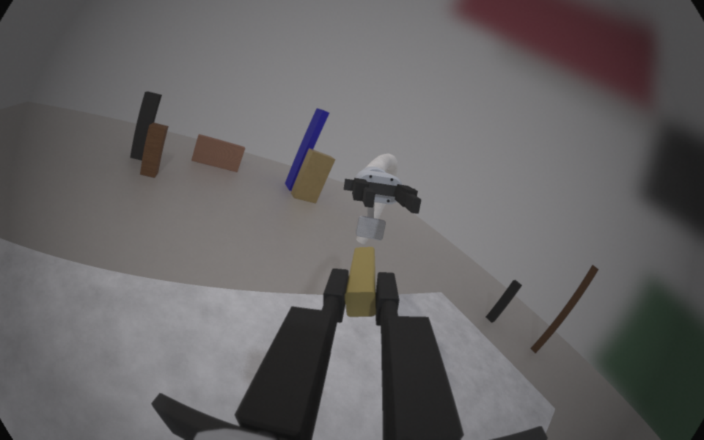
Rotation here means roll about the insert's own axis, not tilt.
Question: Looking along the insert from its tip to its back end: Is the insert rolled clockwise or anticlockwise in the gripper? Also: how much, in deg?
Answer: 7° clockwise
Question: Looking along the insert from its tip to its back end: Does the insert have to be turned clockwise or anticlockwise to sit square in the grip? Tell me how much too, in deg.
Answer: 7° anticlockwise
